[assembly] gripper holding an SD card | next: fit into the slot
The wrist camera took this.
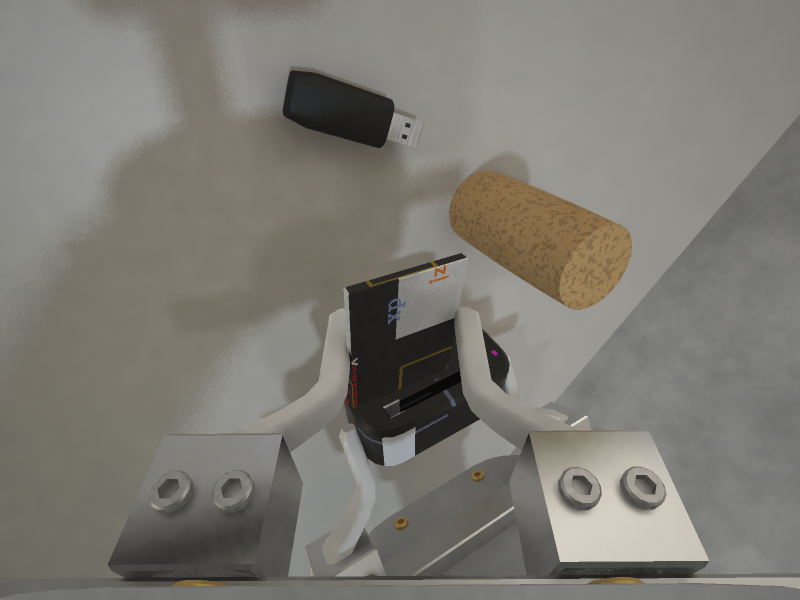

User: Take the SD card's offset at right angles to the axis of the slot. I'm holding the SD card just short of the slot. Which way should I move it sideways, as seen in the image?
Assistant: Right.

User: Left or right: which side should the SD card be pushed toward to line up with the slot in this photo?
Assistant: right

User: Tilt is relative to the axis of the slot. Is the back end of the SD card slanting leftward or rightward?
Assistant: It slants rightward.

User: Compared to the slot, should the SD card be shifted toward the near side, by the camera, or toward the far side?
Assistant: Toward the far side, 10.5 mm.

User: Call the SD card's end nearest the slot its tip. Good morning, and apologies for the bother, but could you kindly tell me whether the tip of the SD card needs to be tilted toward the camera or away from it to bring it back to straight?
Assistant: Away

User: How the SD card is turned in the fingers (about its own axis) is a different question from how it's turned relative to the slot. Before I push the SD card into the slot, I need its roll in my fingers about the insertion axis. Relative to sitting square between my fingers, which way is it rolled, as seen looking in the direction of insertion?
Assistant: Counterclockwise

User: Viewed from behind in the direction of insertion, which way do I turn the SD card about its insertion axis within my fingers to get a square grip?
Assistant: Clockwise
